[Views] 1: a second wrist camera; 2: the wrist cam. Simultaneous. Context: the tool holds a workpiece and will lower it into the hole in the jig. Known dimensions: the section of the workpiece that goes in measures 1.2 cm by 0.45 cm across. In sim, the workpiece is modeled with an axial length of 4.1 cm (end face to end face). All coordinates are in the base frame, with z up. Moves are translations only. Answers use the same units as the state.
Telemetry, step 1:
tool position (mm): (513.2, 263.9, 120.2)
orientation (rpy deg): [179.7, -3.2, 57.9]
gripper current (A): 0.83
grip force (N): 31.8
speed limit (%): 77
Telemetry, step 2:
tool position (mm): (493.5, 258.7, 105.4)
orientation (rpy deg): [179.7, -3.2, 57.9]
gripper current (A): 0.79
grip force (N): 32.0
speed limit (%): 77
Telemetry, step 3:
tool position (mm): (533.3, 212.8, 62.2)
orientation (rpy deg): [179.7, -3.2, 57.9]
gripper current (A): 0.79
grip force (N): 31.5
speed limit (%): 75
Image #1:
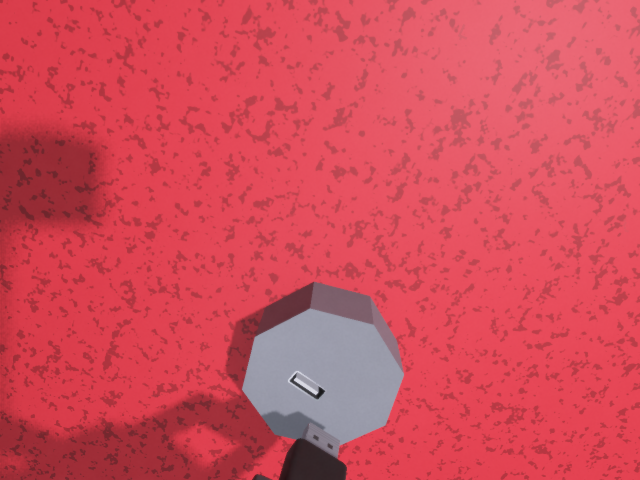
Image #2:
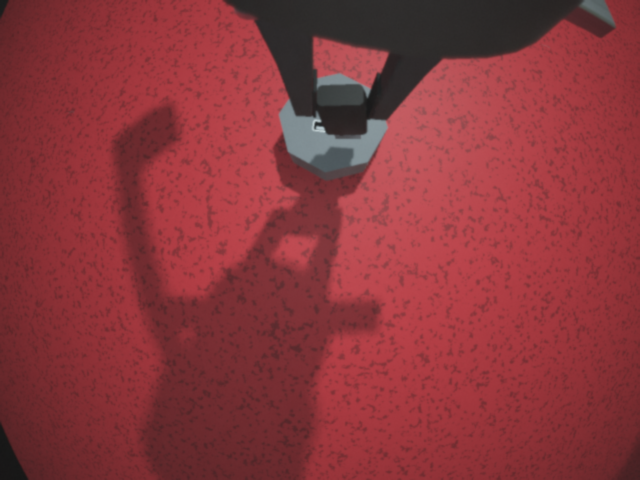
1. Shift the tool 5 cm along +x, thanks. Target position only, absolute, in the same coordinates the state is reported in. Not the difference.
(583.3, 212.8, 62.2)

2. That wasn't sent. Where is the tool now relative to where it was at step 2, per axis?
(39.8, -45.9, -43.2)
